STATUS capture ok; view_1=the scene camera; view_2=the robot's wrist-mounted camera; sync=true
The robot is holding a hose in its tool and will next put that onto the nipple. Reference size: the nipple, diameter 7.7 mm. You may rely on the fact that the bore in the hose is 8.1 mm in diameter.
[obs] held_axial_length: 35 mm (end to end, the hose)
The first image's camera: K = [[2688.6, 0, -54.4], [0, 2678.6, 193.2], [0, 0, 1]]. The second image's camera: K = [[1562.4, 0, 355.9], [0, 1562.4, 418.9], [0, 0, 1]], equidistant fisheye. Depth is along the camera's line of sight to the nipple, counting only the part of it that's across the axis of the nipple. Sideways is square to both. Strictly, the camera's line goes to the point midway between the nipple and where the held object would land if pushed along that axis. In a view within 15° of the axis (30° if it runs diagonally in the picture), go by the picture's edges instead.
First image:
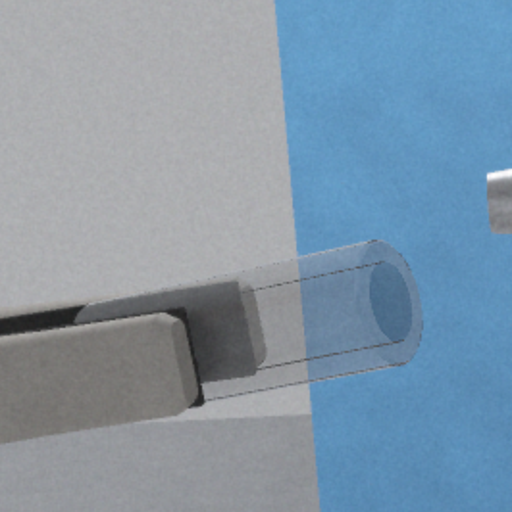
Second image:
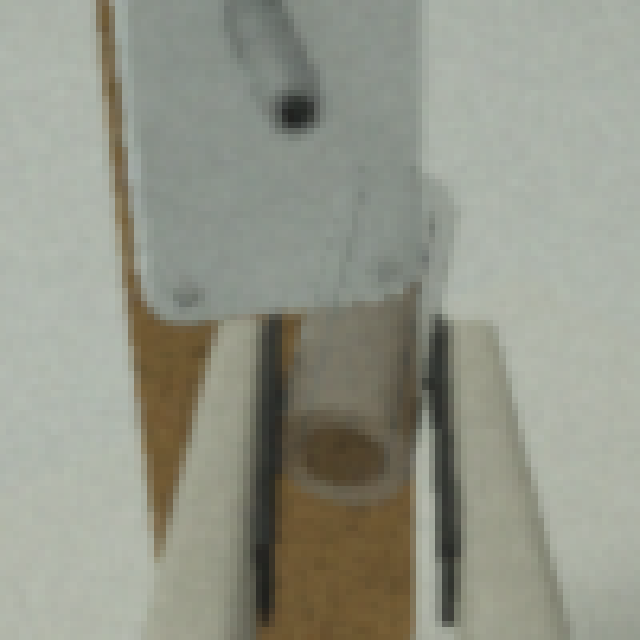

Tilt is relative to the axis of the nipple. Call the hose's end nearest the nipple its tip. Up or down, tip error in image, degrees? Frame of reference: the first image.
Up 7.7°
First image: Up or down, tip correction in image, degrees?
Down 7.7°
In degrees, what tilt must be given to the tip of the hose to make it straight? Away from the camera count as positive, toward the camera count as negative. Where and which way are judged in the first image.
+22.6°
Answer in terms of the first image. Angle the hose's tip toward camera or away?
away
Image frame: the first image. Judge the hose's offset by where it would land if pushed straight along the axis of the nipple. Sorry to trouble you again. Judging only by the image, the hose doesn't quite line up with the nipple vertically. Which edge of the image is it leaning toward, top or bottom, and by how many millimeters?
Bottom, 9 mm
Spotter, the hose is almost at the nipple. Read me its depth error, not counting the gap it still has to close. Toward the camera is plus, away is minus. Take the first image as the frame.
+8 mm
